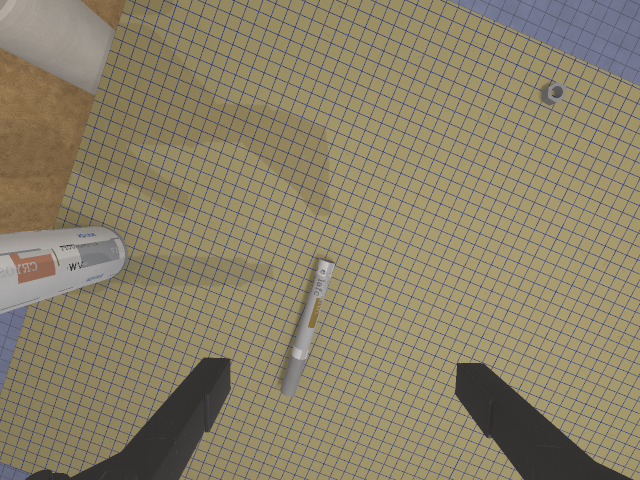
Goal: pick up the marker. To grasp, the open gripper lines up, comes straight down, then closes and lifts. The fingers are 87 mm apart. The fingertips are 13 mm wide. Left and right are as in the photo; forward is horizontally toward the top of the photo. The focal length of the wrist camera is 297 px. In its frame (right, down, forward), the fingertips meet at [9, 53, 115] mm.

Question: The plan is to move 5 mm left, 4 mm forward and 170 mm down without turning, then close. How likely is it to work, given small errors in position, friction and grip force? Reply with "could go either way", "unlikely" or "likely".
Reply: unlikely

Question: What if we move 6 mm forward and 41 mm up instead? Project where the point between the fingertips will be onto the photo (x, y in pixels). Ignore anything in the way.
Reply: [355, 446]

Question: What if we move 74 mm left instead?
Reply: [152, 375]
